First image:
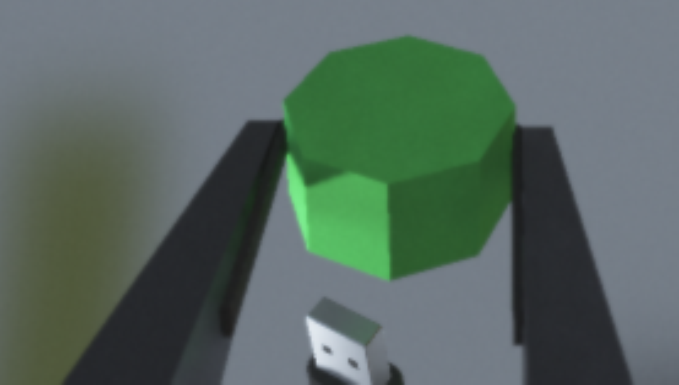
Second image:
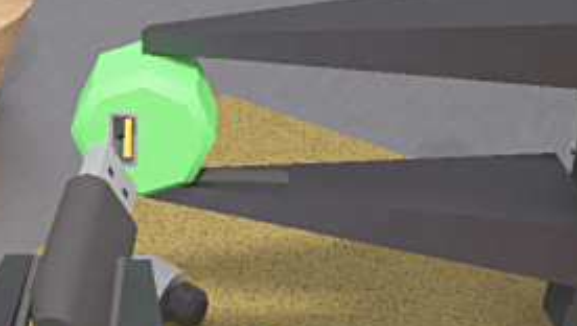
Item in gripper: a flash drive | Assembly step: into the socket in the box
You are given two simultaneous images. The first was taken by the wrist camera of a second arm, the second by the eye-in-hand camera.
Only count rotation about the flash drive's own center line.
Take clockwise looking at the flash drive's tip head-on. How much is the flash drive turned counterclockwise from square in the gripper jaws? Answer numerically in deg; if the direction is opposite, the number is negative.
-31
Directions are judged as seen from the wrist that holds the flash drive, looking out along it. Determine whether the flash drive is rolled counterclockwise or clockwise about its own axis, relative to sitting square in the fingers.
counterclockwise
